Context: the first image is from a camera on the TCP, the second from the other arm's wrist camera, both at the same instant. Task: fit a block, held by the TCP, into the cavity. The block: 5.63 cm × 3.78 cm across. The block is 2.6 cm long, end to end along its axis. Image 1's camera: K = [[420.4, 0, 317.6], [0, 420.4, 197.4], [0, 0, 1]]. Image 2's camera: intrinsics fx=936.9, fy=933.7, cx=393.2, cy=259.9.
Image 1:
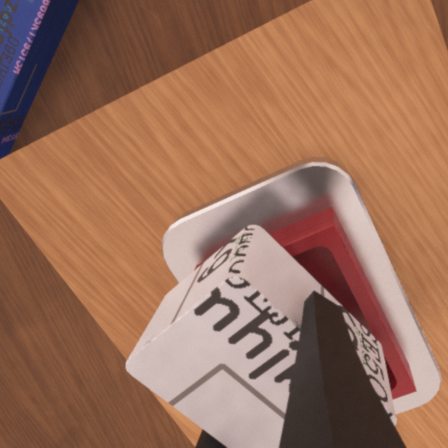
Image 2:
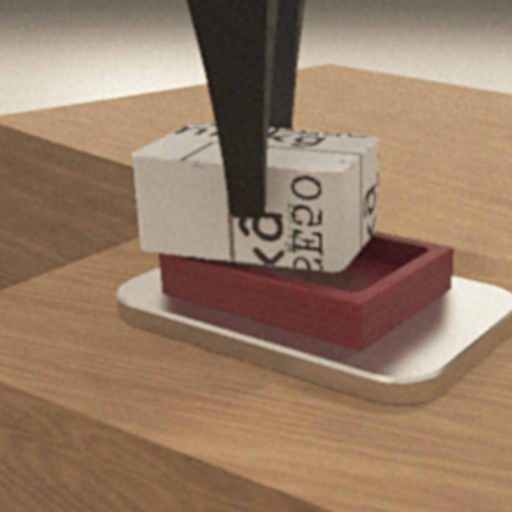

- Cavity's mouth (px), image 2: [308, 248]
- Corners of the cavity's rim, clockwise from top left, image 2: [180, 249], [269, 212], [433, 248], [357, 294]
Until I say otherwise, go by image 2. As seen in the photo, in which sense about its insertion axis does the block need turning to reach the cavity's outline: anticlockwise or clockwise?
clockwise
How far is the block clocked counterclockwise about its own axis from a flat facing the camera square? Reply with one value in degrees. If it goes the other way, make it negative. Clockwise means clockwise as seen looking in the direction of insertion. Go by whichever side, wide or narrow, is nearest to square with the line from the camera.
-22
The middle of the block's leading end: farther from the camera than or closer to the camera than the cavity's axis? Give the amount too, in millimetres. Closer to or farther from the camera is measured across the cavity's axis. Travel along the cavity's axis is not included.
3 mm farther
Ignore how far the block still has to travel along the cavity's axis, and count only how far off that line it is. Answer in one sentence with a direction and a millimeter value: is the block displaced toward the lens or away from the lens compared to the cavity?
It is displaced 3 mm away from the lens.
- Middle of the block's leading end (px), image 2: [263, 237]
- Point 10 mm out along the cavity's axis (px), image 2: [307, 214]
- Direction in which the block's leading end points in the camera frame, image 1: [0.00, -0.36, 0.93]
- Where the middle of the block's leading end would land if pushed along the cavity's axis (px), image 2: [263, 245]
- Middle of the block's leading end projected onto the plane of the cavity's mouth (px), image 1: [276, 319]
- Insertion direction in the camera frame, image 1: [0.00, -0.35, 0.93]
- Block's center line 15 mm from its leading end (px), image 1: [270, 361]
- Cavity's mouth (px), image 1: [307, 342]
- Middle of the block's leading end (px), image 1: [275, 324]
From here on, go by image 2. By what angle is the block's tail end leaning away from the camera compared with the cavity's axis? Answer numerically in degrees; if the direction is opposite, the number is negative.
0
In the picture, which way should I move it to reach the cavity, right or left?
right
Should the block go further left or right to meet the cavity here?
right
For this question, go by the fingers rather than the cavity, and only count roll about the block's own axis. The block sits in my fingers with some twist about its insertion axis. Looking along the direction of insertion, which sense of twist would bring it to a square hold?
Counterclockwise
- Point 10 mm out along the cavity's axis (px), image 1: [306, 366]
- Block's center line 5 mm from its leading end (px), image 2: [262, 220]
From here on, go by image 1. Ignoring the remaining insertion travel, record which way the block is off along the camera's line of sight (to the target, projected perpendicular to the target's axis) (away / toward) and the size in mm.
Toward, 8 mm
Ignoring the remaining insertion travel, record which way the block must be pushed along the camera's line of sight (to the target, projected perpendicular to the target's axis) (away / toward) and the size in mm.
Away, 8 mm
